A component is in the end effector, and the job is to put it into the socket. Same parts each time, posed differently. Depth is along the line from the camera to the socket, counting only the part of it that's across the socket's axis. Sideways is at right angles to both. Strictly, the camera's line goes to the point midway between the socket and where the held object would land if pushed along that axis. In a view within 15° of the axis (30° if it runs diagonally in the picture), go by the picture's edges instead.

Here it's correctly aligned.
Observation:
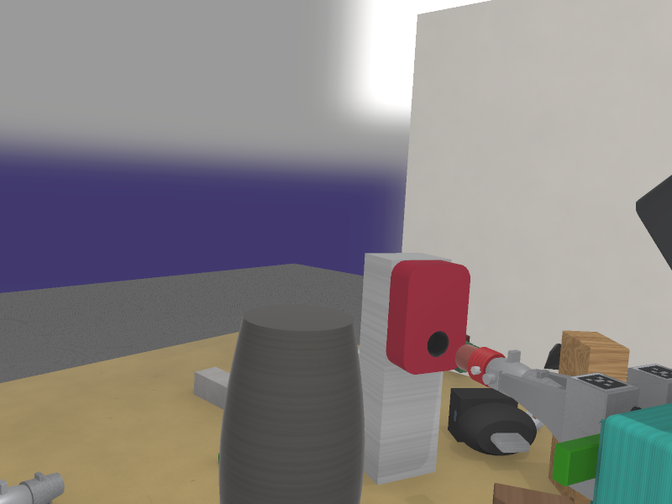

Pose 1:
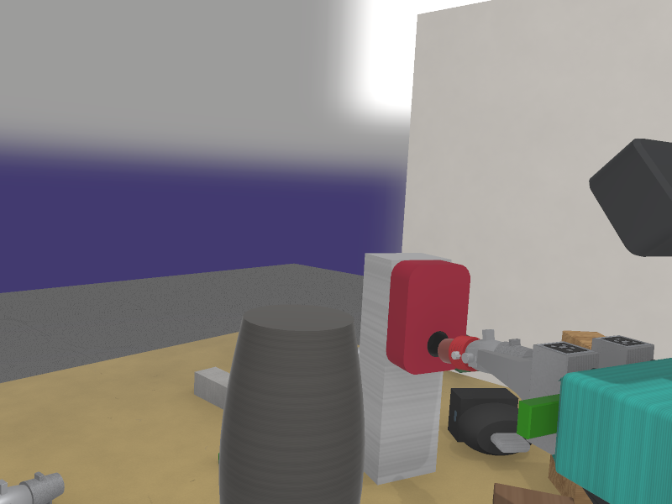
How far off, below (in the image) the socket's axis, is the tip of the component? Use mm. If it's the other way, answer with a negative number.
1

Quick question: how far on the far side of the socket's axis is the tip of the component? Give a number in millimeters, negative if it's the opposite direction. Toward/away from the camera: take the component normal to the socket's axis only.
2

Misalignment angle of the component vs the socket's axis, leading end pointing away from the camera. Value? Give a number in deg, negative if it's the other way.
5

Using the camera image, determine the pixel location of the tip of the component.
(447, 350)

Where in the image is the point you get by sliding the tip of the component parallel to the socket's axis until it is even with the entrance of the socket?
(439, 346)
